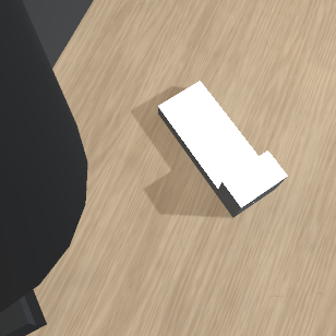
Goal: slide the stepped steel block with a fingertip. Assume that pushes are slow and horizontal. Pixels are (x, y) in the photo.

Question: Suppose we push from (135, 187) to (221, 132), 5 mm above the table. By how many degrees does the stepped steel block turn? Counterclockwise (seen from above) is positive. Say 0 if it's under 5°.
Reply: -35
